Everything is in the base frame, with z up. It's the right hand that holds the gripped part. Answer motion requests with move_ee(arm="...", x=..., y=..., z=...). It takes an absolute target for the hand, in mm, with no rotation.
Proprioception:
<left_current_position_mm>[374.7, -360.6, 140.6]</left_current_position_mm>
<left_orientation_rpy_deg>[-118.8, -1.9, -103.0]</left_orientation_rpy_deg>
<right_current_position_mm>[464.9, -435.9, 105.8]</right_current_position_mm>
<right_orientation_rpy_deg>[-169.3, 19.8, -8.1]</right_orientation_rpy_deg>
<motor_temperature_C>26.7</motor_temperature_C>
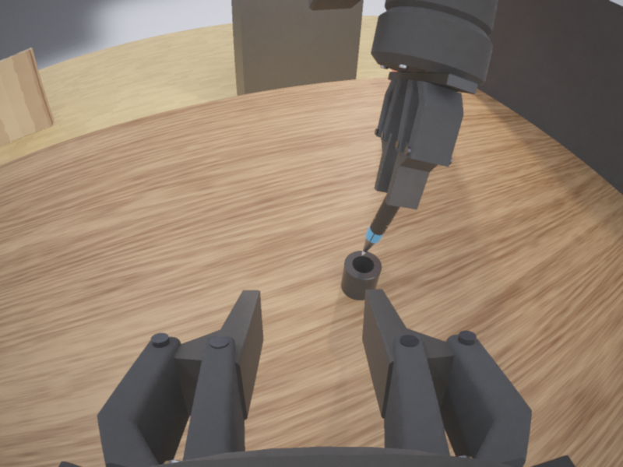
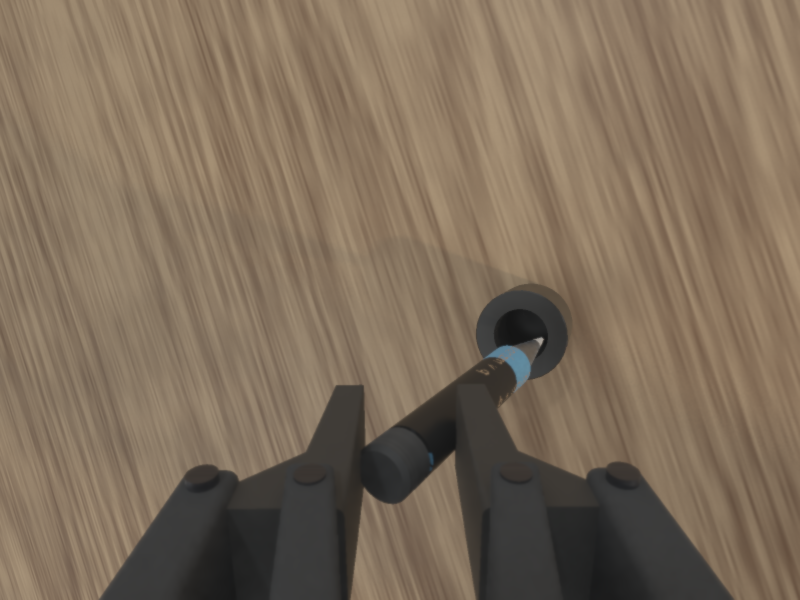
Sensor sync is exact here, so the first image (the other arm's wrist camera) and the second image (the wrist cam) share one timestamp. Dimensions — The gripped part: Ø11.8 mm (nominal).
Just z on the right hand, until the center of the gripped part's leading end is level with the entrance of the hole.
move_ee(arm="right", x=464.9, y=-435.9, z=102.4)
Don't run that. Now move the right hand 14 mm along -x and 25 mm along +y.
move_ee(arm="right", x=450.9, y=-410.9, z=105.8)
